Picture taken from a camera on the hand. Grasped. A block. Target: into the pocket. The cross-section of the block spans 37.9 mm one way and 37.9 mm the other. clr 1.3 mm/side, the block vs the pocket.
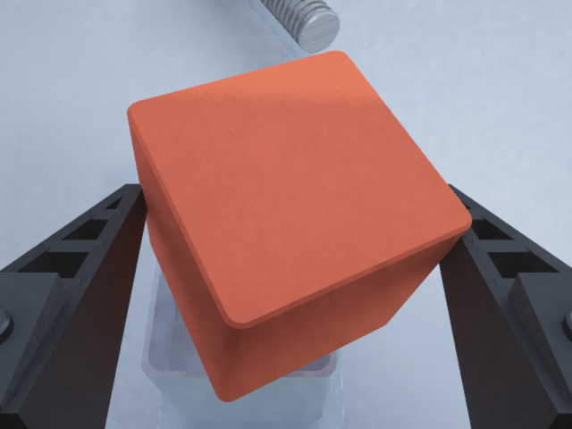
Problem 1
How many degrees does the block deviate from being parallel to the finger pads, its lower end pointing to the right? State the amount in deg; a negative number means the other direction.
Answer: -7.9
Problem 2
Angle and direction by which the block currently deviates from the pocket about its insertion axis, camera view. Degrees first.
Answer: 27.8° counterclockwise
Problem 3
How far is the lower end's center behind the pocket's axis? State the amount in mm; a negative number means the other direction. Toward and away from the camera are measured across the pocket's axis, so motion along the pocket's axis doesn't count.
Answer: -6.9
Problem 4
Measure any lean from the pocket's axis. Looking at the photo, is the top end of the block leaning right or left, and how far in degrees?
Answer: Right, 7.8°
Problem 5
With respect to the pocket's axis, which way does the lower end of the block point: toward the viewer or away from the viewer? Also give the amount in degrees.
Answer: 1.3° away
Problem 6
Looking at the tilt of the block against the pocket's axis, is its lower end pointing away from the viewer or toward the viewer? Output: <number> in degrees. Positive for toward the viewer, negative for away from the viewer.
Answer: -1.3
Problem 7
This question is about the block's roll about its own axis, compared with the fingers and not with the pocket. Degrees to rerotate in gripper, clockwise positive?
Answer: +27.8°
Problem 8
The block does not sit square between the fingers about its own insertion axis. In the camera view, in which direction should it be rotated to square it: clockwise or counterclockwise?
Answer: Clockwise
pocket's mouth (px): [242, 285]
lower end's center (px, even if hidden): [268, 279]
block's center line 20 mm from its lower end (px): [280, 230]
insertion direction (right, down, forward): [0.00, 0.53, 0.85]
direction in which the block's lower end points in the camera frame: [-0.14, 0.52, 0.84]
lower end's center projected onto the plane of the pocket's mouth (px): [270, 309]
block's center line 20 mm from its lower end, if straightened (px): [264, 230]
